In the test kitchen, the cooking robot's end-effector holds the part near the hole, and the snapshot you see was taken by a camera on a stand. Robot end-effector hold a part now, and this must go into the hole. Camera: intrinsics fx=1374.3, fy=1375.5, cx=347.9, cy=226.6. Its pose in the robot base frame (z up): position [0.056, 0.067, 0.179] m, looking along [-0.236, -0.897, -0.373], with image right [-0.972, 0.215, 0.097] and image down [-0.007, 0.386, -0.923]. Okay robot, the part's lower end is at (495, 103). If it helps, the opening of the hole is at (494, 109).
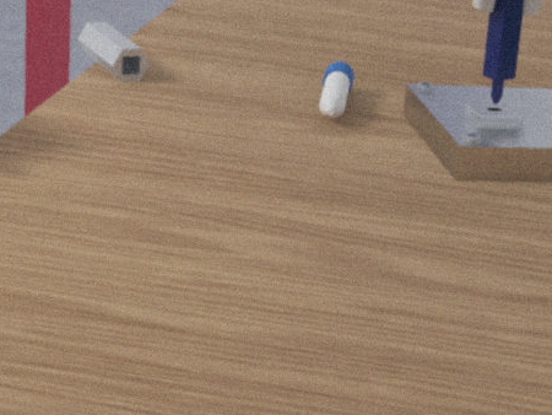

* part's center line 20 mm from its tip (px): (502, 44)
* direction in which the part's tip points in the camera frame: [-0.07, 0.91, 0.40]
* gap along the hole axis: 2 mm
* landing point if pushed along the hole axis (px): (494, 110)
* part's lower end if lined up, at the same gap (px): (495, 102)
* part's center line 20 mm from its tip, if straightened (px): (504, 43)
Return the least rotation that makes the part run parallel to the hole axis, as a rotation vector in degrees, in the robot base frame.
[1, -2, 0]
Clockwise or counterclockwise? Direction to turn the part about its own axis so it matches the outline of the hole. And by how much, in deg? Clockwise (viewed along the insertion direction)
Unclear from this view: probably between 35 degrees clockwise and 10 degrees counterclockwise. A closer look or another angle would help.
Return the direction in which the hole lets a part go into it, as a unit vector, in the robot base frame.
[0.00, 0.00, -1.00]
